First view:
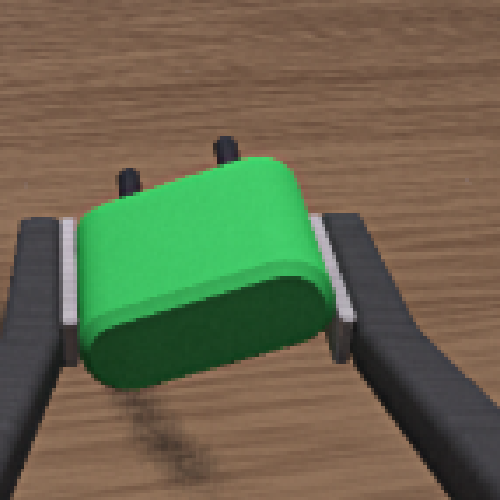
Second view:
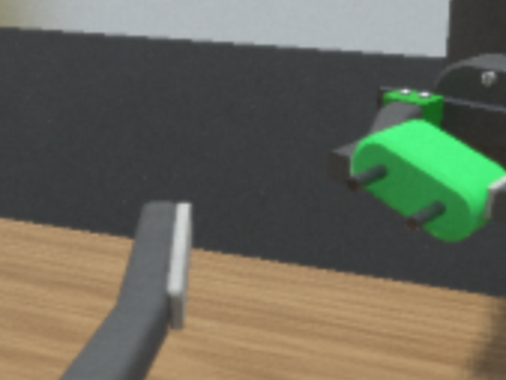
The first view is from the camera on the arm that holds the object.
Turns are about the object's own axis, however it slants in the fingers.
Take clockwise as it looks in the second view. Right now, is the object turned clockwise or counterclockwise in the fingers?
clockwise
